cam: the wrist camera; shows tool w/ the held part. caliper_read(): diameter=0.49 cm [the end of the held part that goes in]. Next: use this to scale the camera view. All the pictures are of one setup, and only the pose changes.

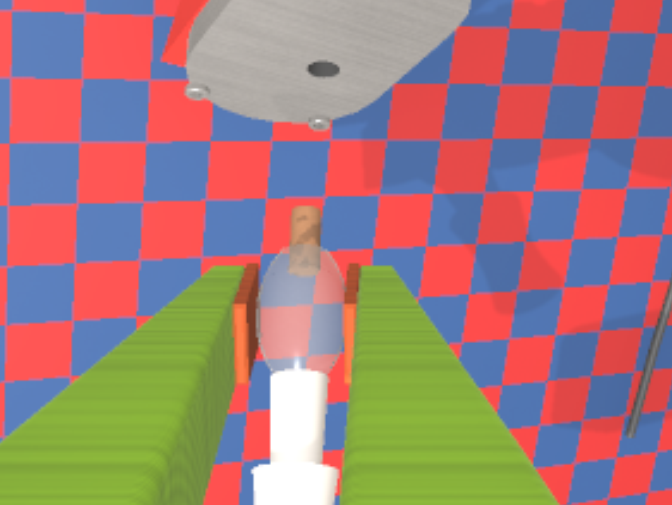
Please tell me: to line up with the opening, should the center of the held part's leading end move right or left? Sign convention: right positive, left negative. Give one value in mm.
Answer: 2

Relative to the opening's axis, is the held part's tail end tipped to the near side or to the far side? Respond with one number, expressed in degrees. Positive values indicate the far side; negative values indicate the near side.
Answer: 0

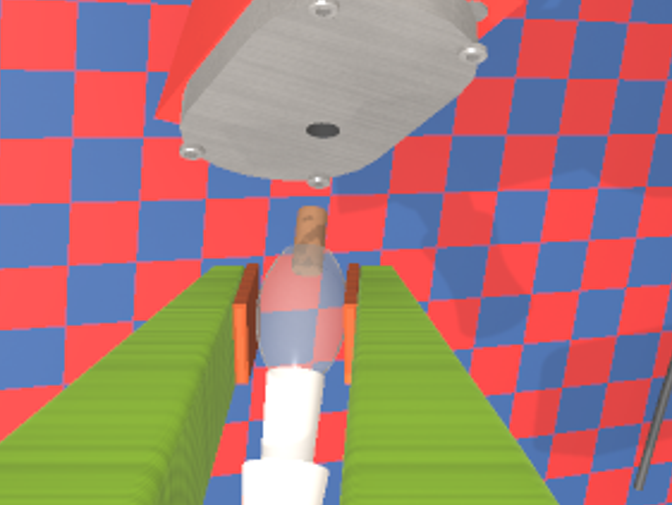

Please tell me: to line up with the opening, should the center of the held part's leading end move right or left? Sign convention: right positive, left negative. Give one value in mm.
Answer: 1

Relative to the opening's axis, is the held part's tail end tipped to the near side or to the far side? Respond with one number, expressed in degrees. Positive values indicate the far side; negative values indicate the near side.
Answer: -1

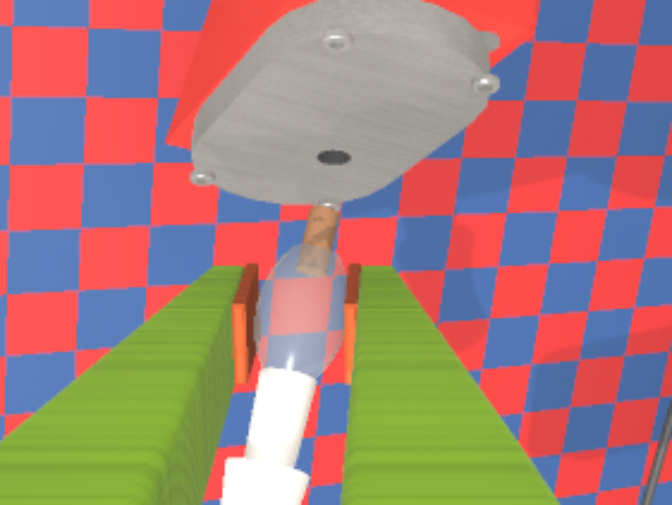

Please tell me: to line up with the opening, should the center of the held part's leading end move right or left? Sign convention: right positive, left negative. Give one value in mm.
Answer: 1

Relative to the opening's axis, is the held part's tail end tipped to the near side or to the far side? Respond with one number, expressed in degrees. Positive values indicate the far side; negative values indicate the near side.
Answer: 2
